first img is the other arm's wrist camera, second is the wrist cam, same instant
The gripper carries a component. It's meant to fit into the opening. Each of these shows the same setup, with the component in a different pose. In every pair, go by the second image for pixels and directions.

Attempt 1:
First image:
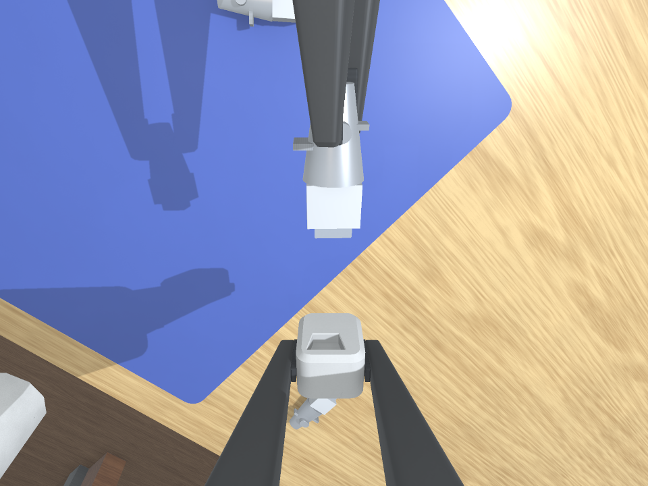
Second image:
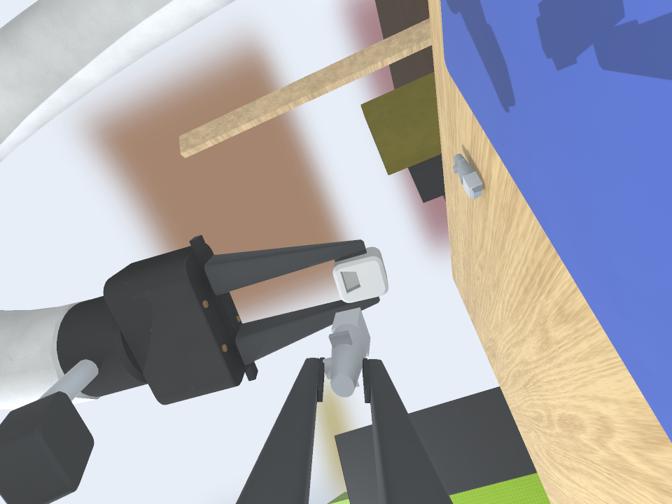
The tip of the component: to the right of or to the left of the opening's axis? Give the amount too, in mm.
Right, 2.9 mm

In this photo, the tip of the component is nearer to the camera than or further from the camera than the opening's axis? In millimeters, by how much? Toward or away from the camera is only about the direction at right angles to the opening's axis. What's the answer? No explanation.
Further, 1.6 mm

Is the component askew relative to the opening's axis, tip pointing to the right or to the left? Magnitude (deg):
Right, 4°

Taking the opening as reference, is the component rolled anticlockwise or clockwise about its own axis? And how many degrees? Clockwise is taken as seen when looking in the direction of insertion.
Anticlockwise, 2°

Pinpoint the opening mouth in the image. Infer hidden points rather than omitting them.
(351, 281)

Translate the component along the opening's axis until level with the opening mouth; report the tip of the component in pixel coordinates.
(355, 283)

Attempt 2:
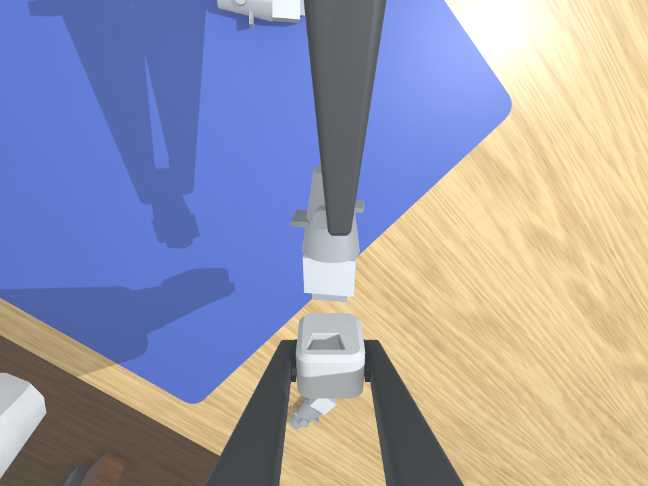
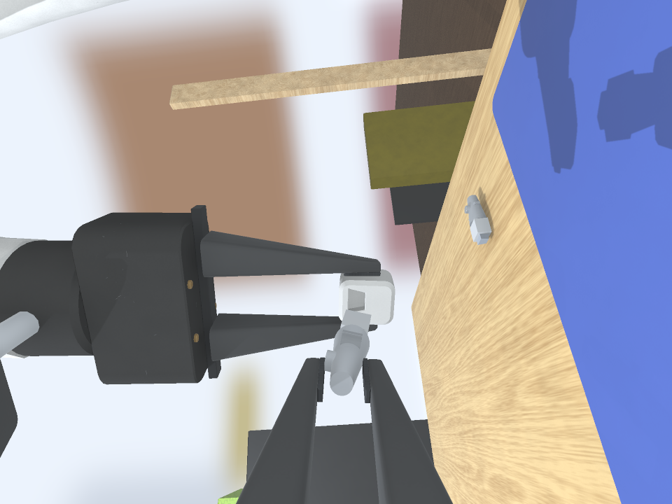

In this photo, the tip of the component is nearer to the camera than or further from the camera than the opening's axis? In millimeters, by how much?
Further, 1.8 mm

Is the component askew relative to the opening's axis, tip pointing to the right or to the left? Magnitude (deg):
Right, 7°

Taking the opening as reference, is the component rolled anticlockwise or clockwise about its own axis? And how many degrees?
Clockwise, 7°

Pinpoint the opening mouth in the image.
(356, 301)

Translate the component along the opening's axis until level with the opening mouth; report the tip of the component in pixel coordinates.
(356, 303)

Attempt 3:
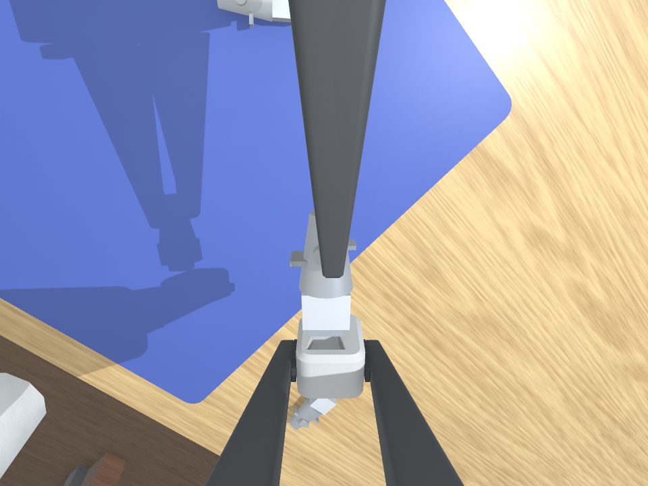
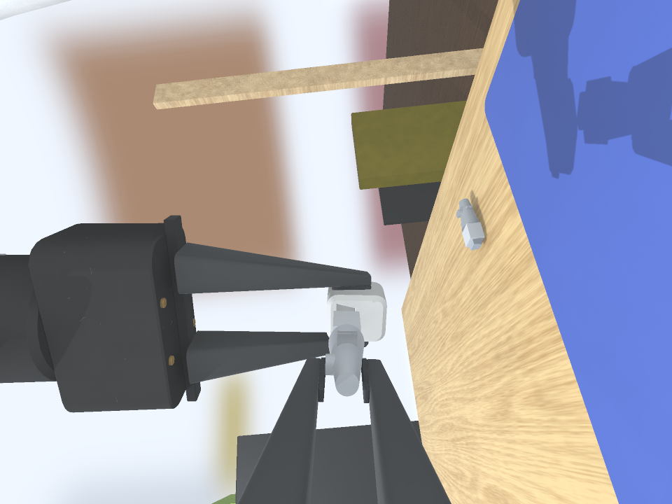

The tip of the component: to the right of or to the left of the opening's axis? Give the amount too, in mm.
0.0 mm

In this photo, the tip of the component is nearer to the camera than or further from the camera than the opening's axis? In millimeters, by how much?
0.0 mm

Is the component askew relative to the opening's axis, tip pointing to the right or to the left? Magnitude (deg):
0°

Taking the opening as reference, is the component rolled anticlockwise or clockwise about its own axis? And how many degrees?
0°

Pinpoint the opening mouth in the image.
(345, 317)

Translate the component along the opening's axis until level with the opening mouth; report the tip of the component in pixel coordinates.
(345, 317)
